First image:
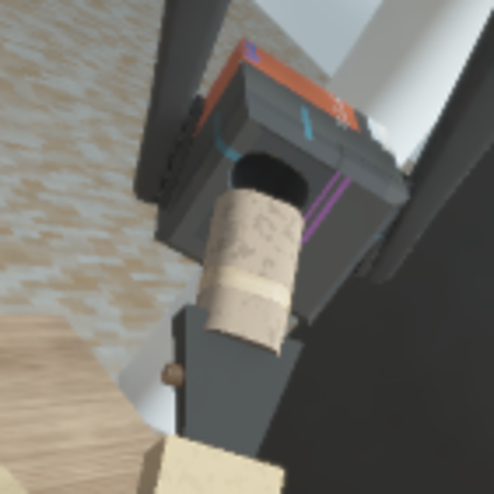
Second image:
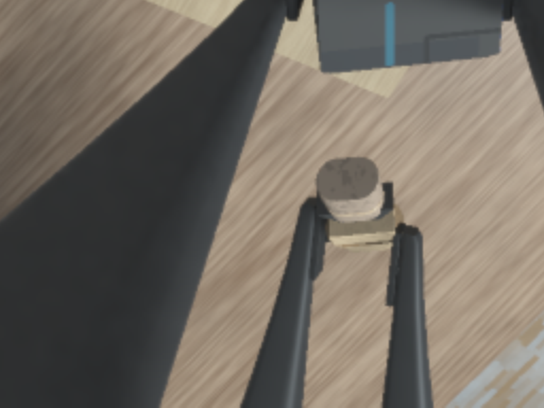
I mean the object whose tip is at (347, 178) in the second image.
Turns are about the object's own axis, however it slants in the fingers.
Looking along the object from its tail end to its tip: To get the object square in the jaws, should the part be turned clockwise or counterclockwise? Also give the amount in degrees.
Counterclockwise, 21°
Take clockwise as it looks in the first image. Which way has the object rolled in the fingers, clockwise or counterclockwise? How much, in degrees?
Clockwise, 21°
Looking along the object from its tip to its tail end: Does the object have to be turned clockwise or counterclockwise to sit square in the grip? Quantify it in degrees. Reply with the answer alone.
Clockwise, 21°
